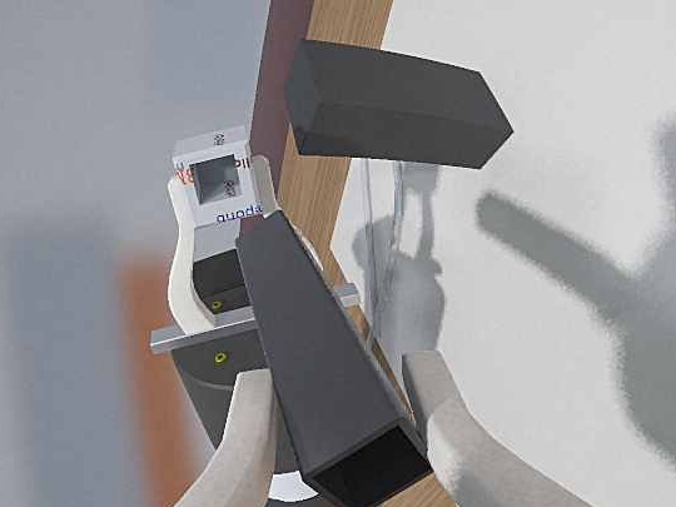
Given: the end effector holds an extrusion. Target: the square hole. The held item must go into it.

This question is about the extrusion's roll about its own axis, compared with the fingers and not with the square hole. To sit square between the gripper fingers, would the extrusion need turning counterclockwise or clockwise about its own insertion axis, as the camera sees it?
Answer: Clockwise

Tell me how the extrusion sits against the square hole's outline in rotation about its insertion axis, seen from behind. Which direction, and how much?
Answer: Counterclockwise, 23 degrees

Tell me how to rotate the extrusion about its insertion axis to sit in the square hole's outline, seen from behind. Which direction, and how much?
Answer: Clockwise, 23 degrees

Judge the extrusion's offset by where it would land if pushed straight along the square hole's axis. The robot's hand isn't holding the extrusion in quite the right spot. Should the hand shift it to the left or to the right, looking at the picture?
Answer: It should shift it to the left.

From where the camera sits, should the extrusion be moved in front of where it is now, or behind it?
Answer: in front

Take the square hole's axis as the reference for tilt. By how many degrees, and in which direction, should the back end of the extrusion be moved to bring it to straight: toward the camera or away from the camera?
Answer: 6°, away from the camera

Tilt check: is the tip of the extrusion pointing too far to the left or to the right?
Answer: left
